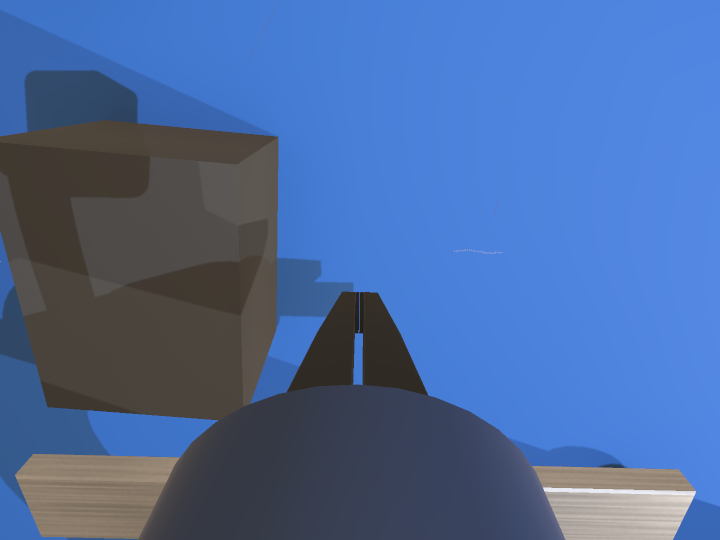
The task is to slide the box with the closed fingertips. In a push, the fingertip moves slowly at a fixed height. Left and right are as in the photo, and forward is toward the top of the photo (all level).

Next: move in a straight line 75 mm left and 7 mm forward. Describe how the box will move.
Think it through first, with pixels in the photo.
The push goes from (359, 299) to (167, 282).
In the photo, it goes mostly left.
The center of mass is at (170, 263). Projected to the push's height, it's at (151, 281).
The push's line passes through the center of mass.
Pushing left, through the center of mass, slides it with almost no turn.
Answer: It slides along with almost no turn.
